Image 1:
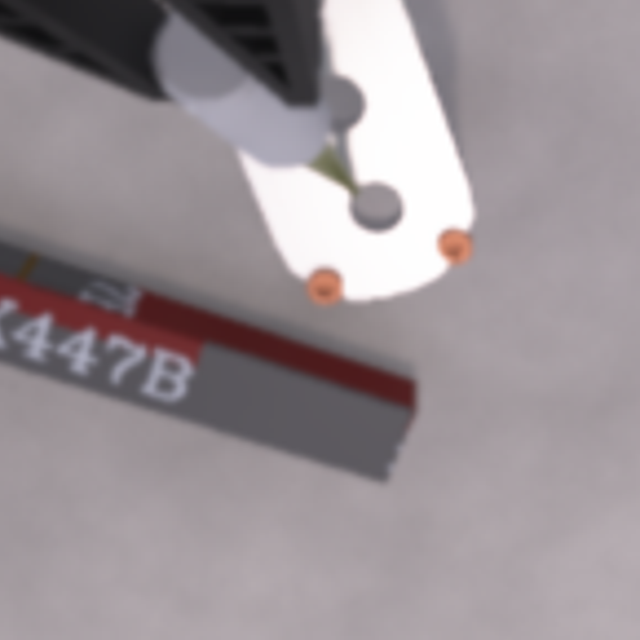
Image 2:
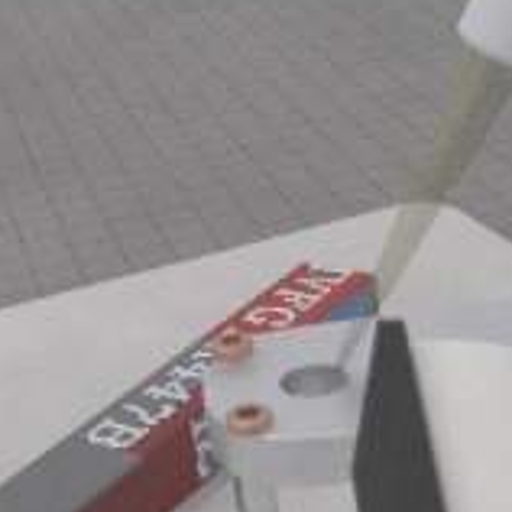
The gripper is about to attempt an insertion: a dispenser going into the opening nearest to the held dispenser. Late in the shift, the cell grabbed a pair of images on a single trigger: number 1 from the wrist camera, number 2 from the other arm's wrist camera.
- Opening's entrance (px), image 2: (314, 380)
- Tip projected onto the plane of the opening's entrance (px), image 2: (339, 369)
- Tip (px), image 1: (355, 191)
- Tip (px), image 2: (338, 366)
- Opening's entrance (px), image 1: (376, 207)
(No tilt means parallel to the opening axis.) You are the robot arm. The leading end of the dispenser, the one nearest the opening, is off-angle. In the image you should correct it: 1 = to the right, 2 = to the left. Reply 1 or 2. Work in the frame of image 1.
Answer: 2
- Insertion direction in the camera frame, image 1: [-0.13, -0.42, 0.90]
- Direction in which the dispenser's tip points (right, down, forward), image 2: [-0.36, 0.85, 0.38]
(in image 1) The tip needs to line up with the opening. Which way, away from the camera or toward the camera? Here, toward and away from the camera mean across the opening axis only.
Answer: Away
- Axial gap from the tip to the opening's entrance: 0.5 mm
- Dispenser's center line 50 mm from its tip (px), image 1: (284, 123)
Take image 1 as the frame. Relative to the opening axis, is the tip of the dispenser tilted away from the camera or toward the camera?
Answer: Away
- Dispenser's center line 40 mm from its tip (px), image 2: (466, 118)
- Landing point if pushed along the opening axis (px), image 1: (355, 190)
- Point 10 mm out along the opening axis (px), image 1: (375, 228)
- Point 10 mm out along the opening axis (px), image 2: (307, 317)
